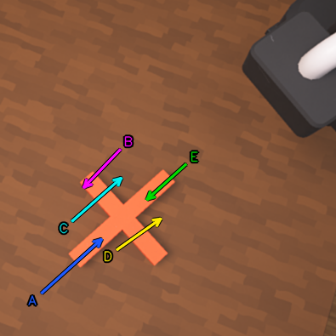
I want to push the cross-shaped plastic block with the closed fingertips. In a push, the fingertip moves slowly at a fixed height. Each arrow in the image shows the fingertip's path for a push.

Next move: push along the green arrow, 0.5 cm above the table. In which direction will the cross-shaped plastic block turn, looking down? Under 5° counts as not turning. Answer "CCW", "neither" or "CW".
neither
